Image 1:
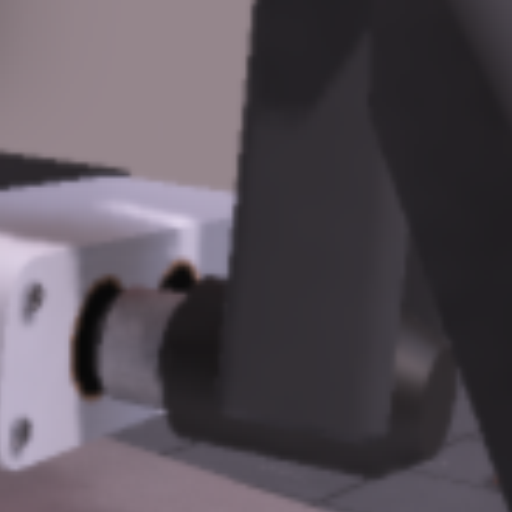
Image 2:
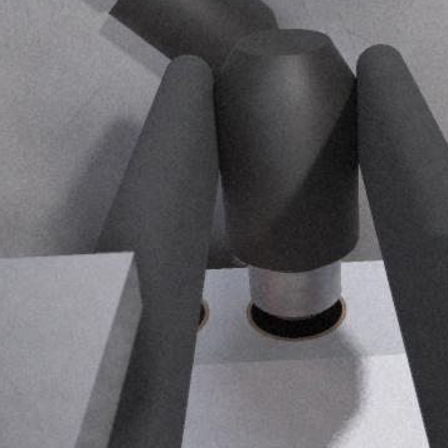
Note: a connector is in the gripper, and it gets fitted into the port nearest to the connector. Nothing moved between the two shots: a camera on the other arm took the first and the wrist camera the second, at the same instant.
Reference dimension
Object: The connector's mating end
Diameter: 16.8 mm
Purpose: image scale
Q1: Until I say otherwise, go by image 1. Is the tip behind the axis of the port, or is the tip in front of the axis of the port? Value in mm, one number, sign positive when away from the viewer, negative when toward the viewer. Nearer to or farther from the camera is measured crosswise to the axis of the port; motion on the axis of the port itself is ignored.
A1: 0

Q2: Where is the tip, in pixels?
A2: x=111, y=340

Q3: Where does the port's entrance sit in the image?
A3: x=100, y=338

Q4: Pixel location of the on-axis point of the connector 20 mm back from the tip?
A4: x=237, y=364

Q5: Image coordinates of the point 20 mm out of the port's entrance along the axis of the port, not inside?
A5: x=224, y=362

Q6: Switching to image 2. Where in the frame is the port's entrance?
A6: x=296, y=309

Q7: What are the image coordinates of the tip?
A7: x=296, y=300

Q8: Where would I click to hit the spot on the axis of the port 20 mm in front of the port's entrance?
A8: x=291, y=214

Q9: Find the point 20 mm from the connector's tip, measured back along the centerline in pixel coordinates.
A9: x=291, y=205

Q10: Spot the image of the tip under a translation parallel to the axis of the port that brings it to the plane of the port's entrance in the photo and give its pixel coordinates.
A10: x=296, y=309

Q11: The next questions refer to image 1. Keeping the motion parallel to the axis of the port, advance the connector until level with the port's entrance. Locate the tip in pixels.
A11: x=100, y=337

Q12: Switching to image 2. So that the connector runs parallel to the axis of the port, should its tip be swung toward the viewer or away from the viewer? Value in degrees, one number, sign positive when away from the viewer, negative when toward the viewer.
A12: 0

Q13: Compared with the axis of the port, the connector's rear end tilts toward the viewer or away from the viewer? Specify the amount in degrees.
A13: 0°
